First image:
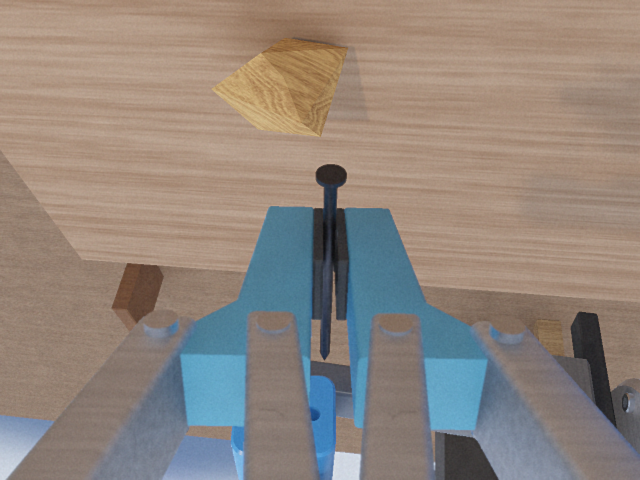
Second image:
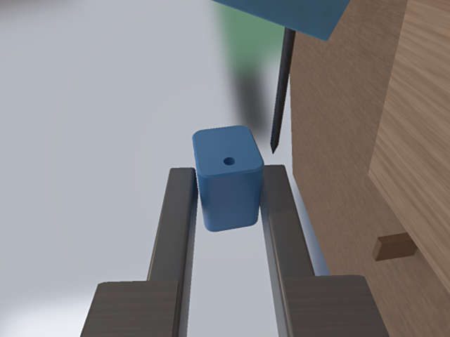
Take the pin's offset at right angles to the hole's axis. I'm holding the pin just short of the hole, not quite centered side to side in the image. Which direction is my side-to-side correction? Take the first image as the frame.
Leftward.

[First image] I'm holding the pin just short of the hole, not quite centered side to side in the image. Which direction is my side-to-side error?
Rightward.

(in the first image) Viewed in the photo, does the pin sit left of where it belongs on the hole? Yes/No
No

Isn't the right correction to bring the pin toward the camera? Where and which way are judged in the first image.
Yes

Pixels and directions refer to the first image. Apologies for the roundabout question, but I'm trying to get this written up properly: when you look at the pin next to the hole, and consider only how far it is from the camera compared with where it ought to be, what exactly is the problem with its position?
It's too far from the camera

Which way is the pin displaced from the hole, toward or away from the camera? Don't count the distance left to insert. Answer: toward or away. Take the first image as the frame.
away
